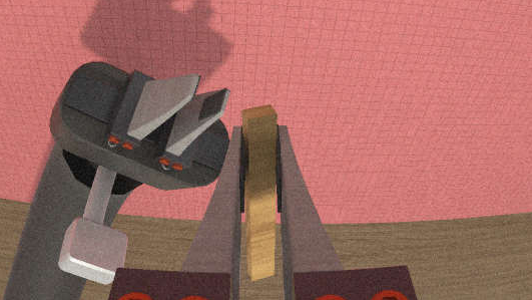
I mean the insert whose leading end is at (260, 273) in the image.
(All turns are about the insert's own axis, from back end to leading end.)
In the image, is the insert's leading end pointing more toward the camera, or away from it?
away

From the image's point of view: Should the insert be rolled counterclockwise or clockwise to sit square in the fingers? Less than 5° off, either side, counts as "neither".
clockwise

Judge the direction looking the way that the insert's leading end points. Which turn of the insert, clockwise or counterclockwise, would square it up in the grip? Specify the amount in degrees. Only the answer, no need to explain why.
clockwise, 20°

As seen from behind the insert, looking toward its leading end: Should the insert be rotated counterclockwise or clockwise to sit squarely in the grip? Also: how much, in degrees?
clockwise, 20°
